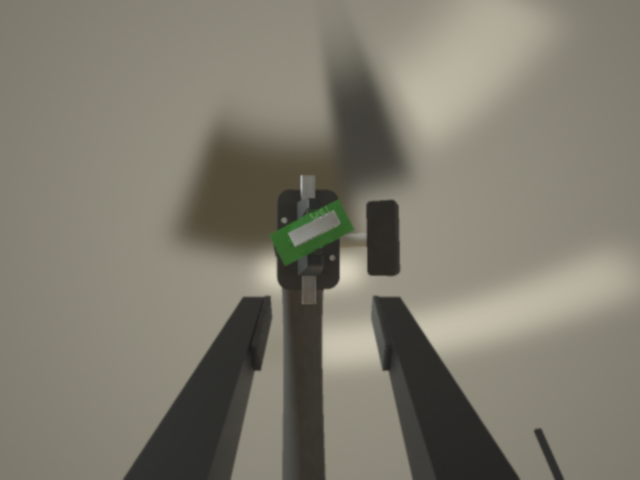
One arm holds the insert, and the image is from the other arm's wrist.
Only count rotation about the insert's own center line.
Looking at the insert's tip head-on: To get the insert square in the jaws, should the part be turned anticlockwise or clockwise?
Clockwise

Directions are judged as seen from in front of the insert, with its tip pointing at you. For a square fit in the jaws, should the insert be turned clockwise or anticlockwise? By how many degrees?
27° clockwise

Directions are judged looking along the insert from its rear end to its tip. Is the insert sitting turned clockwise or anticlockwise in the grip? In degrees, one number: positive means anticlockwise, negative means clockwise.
-27

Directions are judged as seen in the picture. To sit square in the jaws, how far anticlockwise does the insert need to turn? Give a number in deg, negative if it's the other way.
-27
